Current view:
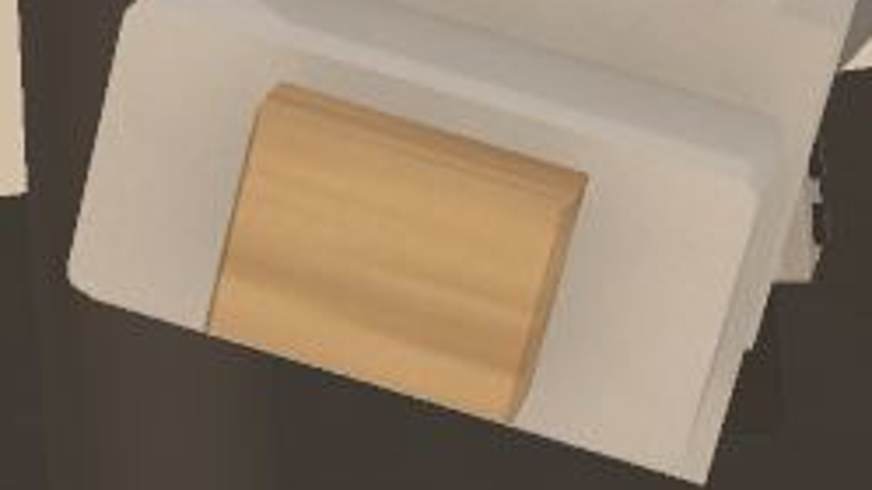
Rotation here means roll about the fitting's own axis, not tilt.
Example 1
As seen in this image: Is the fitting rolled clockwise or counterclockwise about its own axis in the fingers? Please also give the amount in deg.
clockwise, 19°
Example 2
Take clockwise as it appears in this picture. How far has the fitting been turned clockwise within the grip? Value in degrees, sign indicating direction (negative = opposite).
+19
